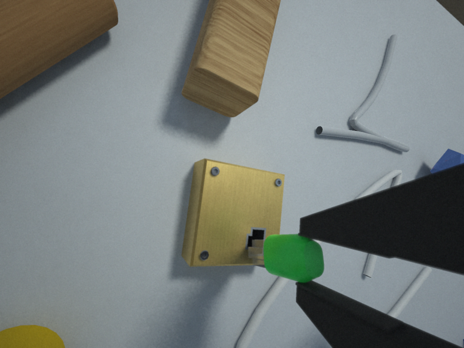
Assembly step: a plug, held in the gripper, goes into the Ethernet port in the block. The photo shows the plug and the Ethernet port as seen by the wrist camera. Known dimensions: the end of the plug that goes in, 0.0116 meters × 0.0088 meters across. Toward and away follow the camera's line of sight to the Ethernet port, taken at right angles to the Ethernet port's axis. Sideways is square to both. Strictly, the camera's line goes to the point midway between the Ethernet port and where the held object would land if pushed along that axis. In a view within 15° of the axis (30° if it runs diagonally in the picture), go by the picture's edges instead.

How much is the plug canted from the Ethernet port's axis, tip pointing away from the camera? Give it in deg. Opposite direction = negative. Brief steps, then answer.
If it were straight, the plug would be seen about 36° from end-on
It's seen about 28° from end-on
Its back end leans 36 - 28 = 8° closer to the camera, so its tip points farther from the camera
So: +8
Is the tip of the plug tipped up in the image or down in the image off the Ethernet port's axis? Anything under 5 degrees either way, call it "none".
Down
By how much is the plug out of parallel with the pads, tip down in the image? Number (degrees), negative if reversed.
+12
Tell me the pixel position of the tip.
(258,252)
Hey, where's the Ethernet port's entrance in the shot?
(257,241)
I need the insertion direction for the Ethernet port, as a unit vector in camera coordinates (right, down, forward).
[-0.43, 0.06, 0.90]
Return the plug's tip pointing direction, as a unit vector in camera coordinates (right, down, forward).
[-0.37, 0.27, 0.89]
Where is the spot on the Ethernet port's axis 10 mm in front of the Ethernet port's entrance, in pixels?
(268,246)
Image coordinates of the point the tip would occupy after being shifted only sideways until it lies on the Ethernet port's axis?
(260,243)
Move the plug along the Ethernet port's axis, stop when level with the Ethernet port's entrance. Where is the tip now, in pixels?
(254,250)
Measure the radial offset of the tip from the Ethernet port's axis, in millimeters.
4.6
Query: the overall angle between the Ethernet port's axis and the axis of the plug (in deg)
12
